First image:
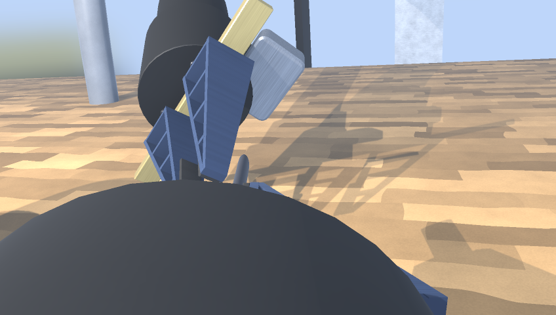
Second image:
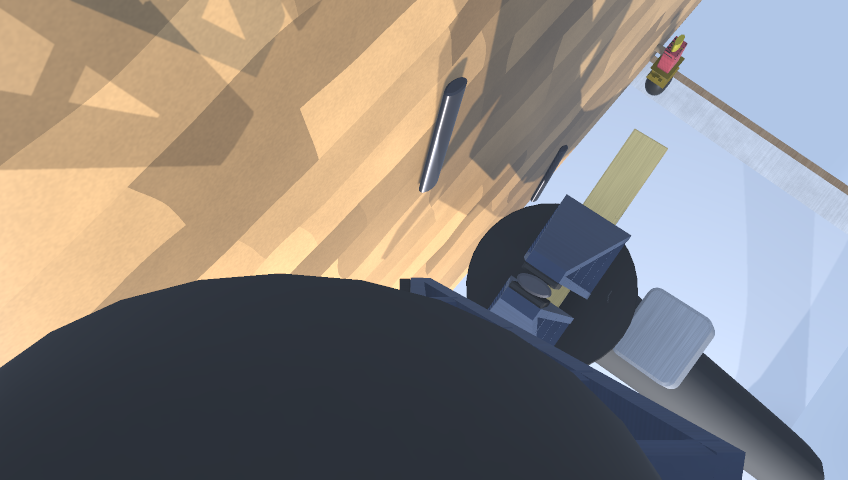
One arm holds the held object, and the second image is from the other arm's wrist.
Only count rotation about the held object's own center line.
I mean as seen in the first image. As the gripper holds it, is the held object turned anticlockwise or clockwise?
clockwise
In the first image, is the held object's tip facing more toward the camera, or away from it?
away
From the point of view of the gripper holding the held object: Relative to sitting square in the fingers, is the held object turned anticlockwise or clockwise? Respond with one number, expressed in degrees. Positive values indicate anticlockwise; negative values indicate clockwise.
-4
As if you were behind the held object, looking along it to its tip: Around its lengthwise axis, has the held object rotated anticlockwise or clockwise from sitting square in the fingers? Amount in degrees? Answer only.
clockwise, 4 deg
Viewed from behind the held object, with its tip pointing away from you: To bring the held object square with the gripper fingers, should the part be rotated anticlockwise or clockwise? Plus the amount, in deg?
anticlockwise, 4 deg
